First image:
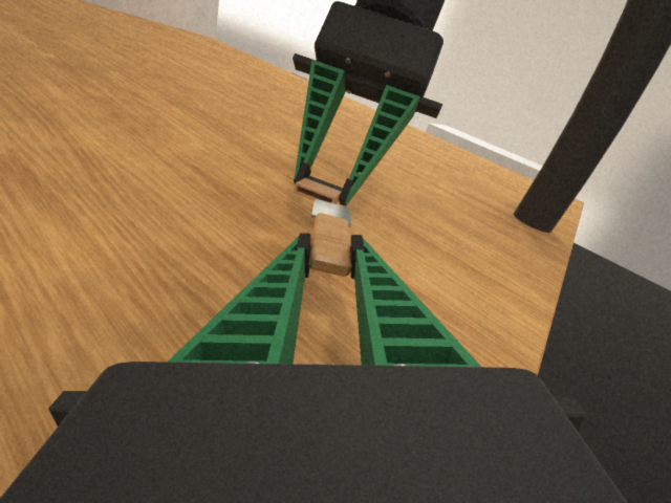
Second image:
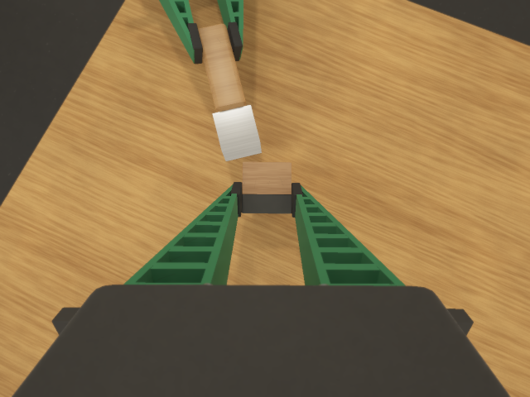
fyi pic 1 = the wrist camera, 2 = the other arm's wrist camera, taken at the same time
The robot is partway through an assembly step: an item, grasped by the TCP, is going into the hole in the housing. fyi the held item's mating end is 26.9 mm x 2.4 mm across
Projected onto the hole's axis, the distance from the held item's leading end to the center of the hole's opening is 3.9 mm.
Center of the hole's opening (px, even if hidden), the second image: x=267, y=163
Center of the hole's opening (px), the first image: x=314, y=195
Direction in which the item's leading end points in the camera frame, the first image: [-0.02, -0.45, 0.89]
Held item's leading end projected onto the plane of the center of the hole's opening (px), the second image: x=243, y=162
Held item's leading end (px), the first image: x=331, y=204
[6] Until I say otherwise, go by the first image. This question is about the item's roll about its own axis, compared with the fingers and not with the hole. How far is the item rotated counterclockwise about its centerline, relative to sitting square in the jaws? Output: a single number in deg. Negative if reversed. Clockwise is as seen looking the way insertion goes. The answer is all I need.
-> -13.4
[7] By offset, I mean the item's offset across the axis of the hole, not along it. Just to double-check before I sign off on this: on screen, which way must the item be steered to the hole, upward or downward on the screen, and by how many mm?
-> Upward, 5.2 mm
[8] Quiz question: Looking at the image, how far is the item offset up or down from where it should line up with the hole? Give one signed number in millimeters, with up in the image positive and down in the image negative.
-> -5.2 mm
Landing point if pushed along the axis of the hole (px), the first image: x=333, y=202
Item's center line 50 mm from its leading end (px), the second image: x=226, y=88
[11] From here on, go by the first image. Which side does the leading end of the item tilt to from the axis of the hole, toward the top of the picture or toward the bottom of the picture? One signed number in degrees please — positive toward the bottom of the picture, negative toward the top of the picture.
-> -4.9
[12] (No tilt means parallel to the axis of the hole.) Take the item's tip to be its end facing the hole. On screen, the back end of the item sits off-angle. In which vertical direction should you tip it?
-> Up
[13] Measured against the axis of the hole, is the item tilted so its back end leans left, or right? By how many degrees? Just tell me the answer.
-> Right, 14.1°
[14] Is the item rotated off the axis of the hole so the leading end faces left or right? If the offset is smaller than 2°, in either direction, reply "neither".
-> Left
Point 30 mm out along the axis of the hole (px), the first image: x=300, y=204
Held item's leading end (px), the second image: x=243, y=157
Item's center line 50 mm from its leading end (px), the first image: x=331, y=230
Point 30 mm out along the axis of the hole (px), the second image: x=267, y=120
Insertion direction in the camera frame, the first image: [0.22, -0.36, 0.91]
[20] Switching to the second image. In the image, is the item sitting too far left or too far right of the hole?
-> Left
